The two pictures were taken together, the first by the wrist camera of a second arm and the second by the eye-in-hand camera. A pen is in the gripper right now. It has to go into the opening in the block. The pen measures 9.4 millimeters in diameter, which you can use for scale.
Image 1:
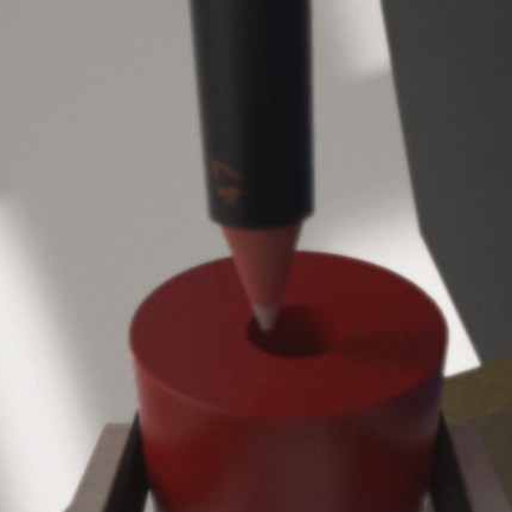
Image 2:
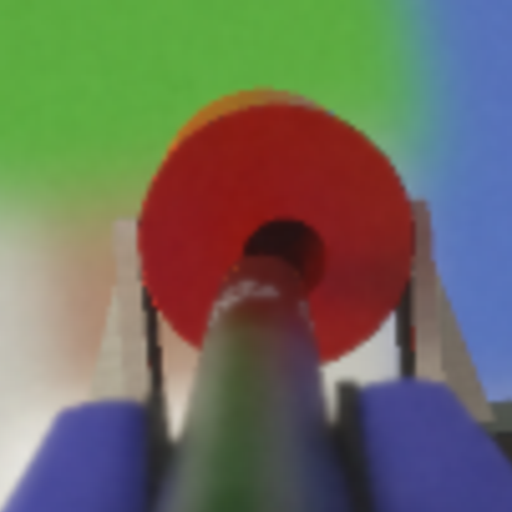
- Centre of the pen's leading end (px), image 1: (267, 327)
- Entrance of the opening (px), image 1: (296, 330)
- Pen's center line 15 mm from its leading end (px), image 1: (259, 173)
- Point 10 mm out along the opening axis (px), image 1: (296, 237)
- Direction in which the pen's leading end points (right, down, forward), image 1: [0.03, 0.87, 0.49]
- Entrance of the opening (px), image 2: (284, 260)
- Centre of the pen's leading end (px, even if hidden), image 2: (262, 282)
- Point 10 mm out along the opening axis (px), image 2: (289, 277)
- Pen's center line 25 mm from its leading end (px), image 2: (261, 320)
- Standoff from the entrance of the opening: 1.6 mm
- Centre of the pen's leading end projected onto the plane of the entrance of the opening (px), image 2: (262, 279)
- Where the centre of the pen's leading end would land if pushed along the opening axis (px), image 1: (267, 341)

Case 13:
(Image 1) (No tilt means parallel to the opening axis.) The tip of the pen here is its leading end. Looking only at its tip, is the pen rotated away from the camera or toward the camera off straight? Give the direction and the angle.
Toward the camera, 4°

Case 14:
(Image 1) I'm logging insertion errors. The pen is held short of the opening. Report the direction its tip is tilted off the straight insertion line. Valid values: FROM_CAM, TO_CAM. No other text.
TO_CAM

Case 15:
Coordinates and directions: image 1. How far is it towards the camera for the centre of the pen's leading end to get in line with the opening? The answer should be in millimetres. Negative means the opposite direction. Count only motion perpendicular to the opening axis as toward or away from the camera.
-2.1

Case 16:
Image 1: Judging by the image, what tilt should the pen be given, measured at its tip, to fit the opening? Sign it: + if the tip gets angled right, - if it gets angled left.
-2°

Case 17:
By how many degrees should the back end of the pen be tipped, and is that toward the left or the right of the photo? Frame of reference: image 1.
2°, toward the right.

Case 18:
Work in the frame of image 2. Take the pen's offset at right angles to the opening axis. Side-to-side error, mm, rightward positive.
-2.6 mm

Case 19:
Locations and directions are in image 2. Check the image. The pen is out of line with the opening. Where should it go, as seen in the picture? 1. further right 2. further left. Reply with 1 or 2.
1
